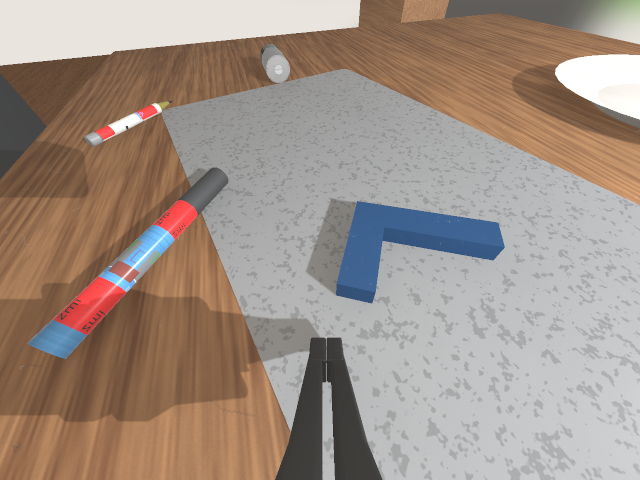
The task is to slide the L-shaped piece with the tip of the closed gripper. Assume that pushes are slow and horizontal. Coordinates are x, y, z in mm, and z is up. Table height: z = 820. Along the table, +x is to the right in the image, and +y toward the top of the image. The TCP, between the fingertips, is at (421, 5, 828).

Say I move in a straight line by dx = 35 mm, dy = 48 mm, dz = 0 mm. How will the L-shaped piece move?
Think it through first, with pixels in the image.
The push goes from (326, 347) to (385, 259).
In the image, it goes mostly up.
The center of mass is at (402, 238).
The push's line passes through the center of mass.
Pushing up, through the center of mass, slides it with almost no turn.
Answer: It slides along with almost no turn.
